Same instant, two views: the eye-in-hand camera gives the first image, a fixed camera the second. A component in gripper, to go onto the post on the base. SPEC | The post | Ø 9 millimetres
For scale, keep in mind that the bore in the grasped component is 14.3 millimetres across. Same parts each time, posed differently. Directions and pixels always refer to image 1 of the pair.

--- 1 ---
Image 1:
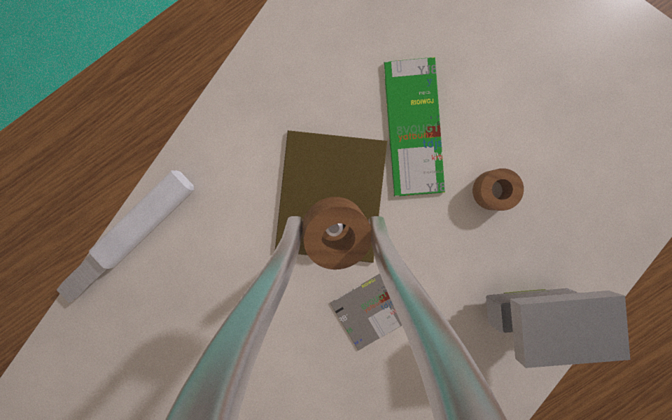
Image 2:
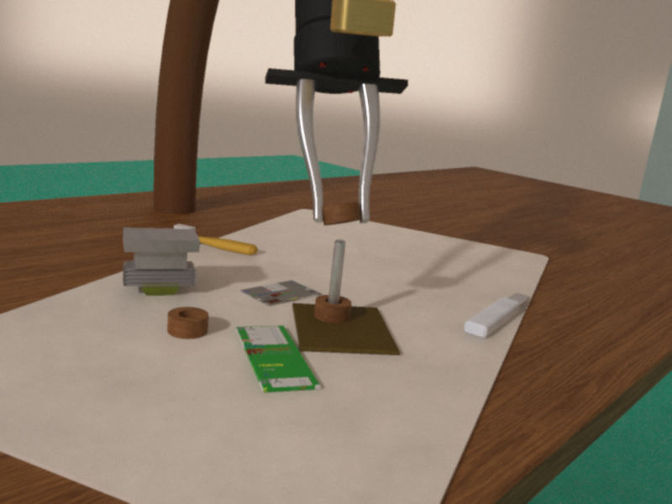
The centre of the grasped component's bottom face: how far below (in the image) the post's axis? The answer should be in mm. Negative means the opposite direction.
-1.6

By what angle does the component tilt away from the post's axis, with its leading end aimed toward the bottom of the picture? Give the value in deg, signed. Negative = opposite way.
-19

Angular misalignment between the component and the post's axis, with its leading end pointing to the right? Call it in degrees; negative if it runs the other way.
-11
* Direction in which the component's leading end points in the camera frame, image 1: [-0.16, -0.34, 0.93]
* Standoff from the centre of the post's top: 14.1 mm

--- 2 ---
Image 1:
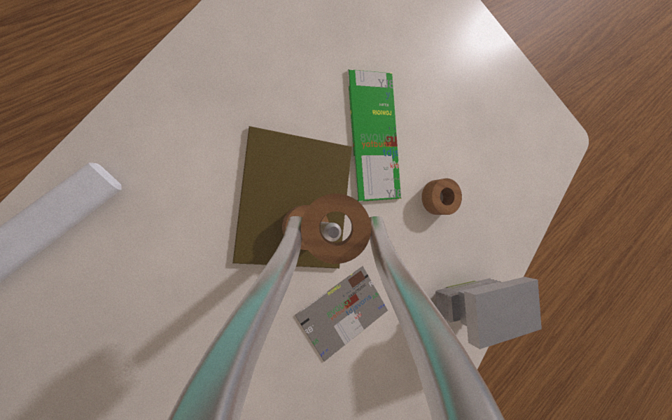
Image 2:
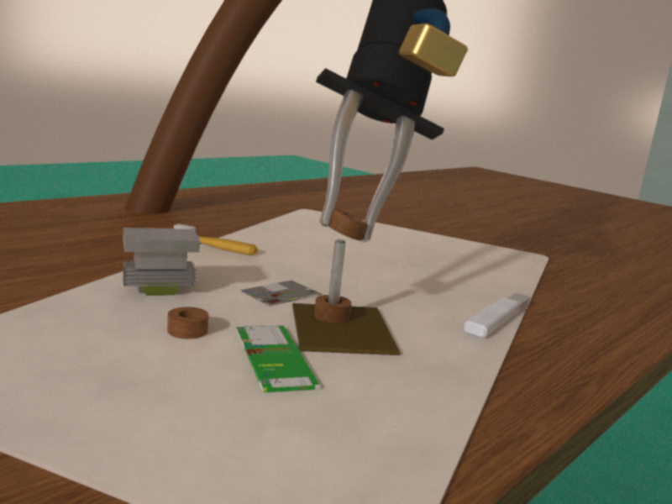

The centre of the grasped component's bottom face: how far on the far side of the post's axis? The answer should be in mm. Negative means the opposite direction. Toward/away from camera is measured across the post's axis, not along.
-1.7

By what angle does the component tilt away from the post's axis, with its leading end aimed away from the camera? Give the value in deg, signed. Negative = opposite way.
19

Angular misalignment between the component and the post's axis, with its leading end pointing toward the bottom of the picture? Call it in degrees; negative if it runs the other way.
-4
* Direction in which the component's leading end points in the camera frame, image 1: [0.00, 0.00, 1.00]
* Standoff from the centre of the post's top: 6.7 mm

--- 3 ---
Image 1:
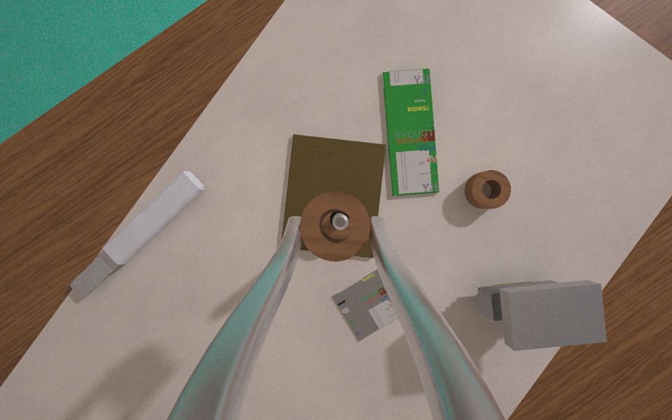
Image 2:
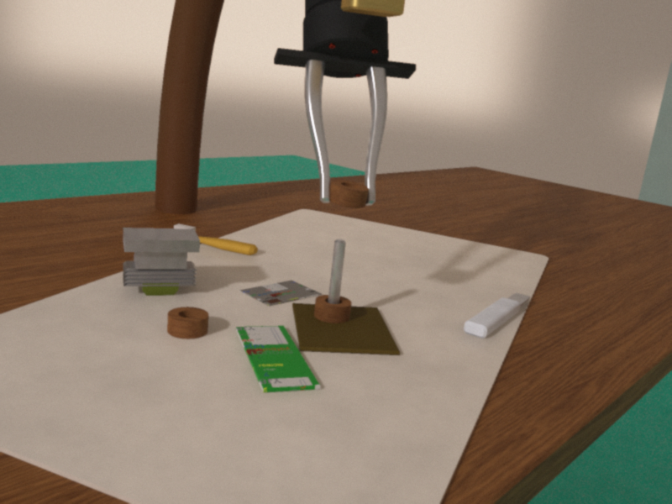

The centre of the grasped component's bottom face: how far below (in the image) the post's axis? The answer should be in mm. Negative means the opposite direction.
1.0

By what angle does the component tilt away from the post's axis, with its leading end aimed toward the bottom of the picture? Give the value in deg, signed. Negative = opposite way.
5

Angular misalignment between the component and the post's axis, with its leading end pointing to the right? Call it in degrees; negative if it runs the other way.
4
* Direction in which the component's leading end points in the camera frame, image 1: [0.07, 0.08, 0.99]
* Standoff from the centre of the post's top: 29.9 mm

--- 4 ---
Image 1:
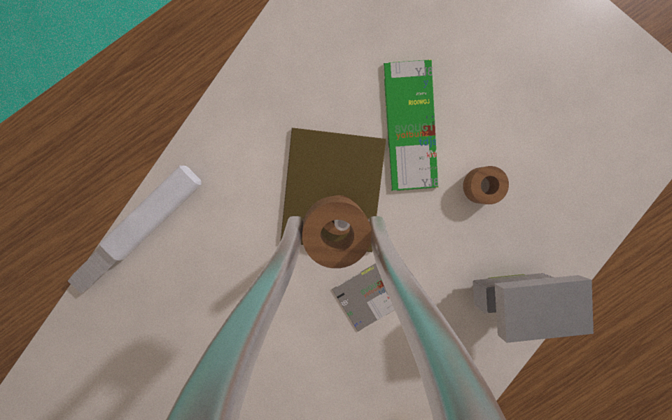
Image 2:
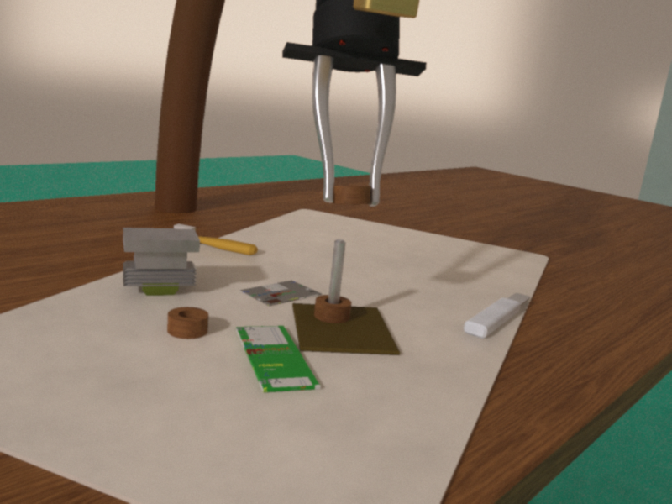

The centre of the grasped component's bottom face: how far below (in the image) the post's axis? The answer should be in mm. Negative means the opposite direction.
-1.7

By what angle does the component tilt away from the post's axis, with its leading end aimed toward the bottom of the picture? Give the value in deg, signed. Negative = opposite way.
-9

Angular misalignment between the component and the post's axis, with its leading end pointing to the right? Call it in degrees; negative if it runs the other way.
-3
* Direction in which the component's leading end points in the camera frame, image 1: [-0.08, -0.23, 0.97]
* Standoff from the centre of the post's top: 29.7 mm

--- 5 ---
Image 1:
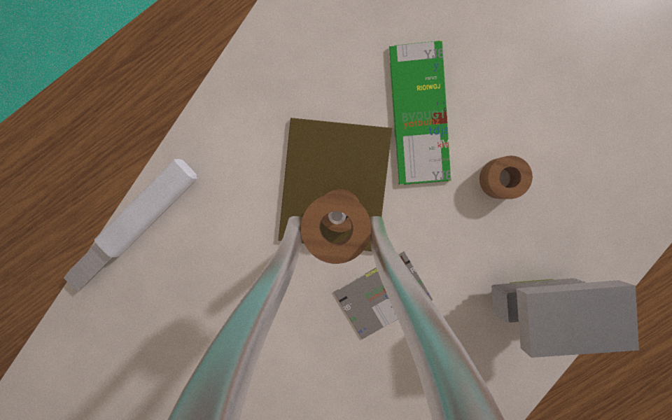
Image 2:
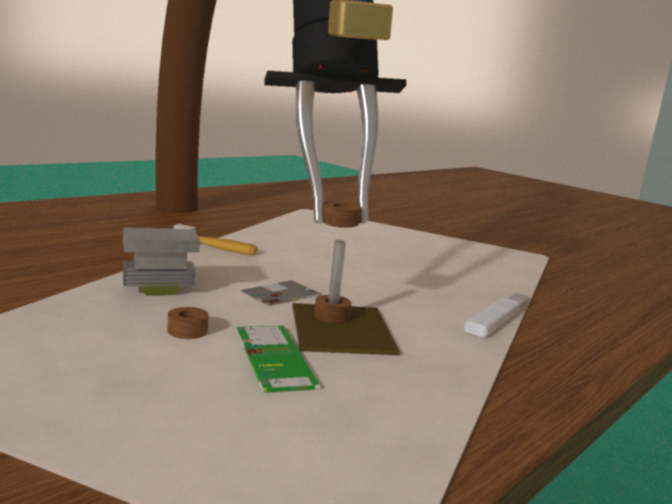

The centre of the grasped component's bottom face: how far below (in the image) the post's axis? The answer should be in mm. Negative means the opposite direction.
4.4

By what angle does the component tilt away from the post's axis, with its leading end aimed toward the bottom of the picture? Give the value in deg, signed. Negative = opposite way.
3

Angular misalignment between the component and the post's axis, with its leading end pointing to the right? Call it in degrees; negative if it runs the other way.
-2
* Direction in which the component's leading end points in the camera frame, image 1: [0.00, 0.00, 1.00]
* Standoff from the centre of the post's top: 12.9 mm
